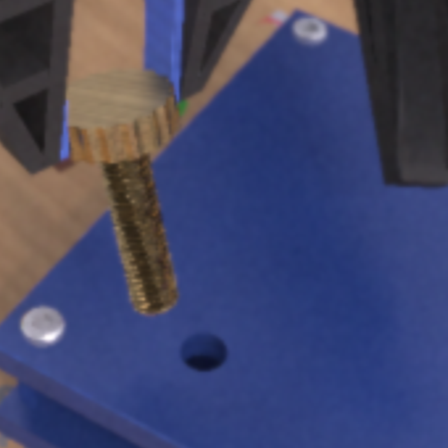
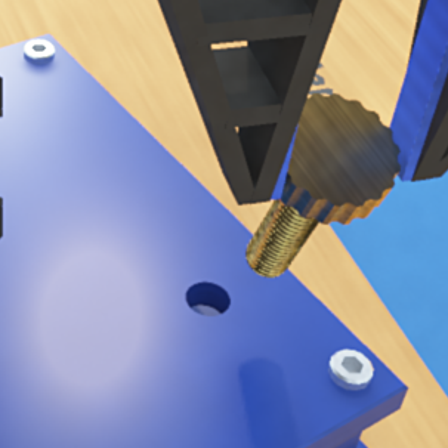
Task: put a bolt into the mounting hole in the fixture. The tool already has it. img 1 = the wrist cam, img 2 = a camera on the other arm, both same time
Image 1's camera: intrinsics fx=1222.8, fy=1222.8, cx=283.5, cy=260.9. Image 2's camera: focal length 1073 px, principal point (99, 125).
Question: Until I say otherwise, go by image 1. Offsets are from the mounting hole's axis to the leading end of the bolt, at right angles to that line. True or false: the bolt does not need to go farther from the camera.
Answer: False
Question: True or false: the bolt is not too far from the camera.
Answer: True
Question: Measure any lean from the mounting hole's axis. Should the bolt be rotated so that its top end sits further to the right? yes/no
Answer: yes
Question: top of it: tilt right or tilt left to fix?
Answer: right
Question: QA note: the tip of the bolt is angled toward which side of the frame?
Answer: Right
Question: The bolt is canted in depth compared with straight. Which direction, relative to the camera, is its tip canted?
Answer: Toward the camera
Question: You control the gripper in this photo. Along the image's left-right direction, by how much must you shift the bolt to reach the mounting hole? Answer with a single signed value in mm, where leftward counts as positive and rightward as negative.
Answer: -7 mm
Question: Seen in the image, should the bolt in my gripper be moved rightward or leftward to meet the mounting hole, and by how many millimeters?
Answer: Rightward, 7 mm
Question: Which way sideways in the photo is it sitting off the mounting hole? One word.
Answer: left
